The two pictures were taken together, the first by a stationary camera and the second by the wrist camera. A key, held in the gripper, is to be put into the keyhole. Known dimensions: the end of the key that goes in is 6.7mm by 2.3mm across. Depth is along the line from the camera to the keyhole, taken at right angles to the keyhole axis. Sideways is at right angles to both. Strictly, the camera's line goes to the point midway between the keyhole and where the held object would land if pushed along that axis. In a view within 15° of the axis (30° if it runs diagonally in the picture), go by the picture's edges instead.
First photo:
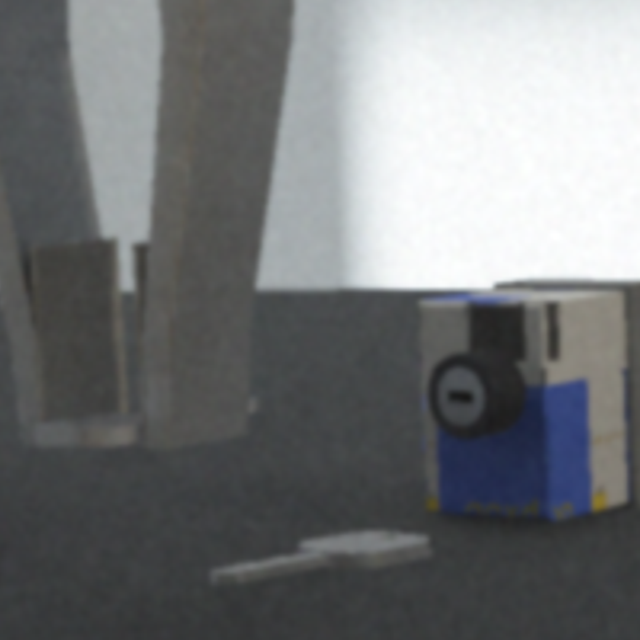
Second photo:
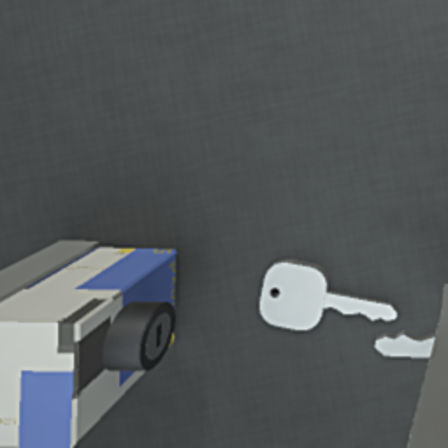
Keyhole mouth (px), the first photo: (460, 396)
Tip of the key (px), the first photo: (253, 404)
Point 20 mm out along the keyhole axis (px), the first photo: (403, 407)
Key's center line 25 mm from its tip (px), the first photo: (163, 420)
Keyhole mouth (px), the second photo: (158, 335)
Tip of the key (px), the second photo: (376, 341)
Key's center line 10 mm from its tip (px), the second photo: (408, 343)
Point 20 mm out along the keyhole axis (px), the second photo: (220, 336)
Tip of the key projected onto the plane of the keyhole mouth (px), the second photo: (145, 337)
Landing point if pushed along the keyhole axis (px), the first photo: (472, 366)
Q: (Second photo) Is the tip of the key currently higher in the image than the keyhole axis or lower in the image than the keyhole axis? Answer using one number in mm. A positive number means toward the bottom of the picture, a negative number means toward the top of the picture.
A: +1
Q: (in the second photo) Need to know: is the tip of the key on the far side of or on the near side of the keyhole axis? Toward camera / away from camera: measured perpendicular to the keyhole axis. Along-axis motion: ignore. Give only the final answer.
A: Near side
